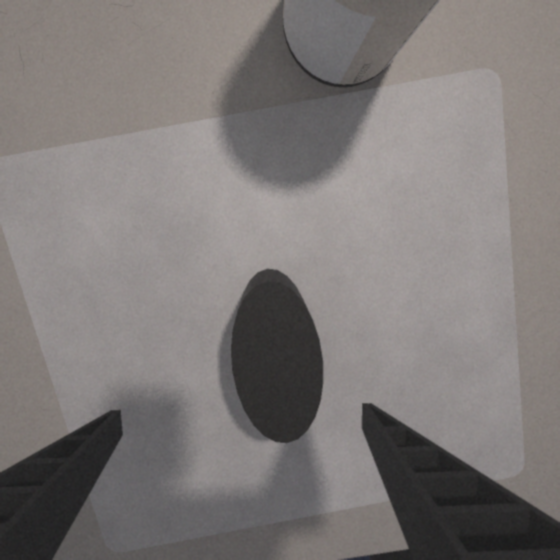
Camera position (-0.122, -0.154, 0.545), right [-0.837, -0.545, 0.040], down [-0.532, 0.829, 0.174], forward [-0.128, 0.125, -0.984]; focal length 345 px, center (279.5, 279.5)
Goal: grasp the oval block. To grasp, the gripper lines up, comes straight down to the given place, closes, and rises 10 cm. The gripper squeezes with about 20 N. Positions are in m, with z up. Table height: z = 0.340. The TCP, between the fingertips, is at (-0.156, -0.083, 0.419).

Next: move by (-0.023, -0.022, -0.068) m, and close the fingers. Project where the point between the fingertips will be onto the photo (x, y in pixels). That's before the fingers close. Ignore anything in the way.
(303, 342)

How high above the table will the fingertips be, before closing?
0.011 m

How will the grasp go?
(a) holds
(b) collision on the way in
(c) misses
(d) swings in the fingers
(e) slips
a

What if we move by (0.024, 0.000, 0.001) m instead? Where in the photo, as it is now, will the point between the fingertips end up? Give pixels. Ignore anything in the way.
(191, 390)

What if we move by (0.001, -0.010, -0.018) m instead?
(256, 376)

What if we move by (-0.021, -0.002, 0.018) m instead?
(292, 471)

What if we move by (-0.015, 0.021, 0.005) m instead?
(246, 484)
